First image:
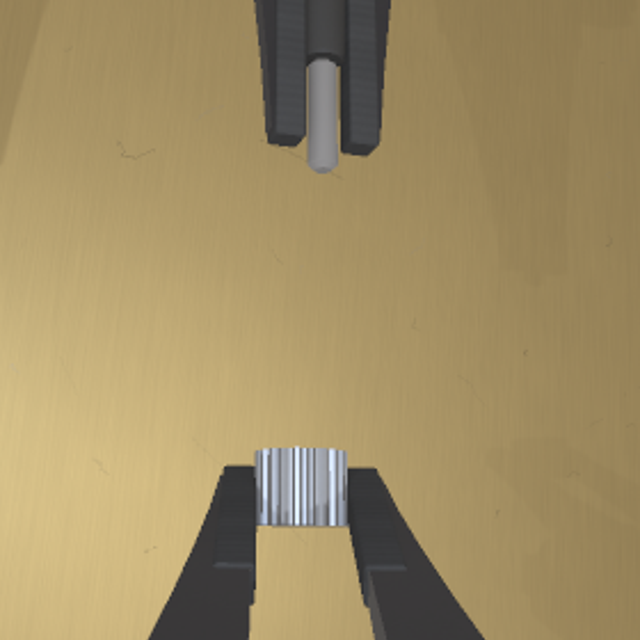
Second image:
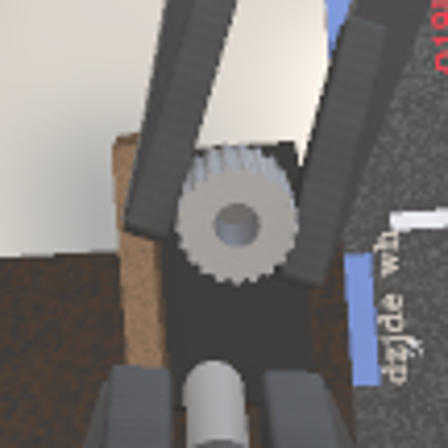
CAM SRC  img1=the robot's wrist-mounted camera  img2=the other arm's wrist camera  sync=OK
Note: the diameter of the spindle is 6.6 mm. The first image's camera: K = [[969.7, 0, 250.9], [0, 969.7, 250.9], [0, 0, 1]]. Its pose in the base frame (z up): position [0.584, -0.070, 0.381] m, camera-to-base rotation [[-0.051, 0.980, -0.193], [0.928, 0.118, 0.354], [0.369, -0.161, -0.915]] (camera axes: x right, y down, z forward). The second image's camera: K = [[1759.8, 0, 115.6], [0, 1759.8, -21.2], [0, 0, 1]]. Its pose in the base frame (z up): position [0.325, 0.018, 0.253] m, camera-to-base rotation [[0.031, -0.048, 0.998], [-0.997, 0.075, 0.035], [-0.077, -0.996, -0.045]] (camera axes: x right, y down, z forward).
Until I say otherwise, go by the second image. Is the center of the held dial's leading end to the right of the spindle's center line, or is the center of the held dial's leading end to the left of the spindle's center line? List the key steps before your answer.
Leading end at (237, 225), spindle at (213, 383)
Gap along the axis ≈ 60.6 mm
Pushed straight on, it lands at (258, 380)
Its miss has a component of 44.8 px right
Scale that way ≈ 8.69 px/mm
Offset = 44.8 / 8.69 = 5.2 mm
Answer: right
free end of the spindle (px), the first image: (322, 170)
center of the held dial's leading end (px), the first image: (301, 451)
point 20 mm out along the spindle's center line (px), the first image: (323, 258)
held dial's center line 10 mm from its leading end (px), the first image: (301, 504)
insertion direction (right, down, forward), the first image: [0.02, -0.96, 0.29]
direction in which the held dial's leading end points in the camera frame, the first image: [0.02, -0.96, 0.29]
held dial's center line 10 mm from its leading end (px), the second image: (234, 206)
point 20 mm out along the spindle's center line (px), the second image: (209, 323)
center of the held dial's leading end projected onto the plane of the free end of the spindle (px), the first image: (301, 166)
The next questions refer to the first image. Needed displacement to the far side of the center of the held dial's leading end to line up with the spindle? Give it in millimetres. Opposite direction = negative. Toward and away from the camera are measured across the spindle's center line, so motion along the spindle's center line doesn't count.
2.2
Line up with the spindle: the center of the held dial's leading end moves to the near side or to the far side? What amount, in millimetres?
2.2 mm to the far side
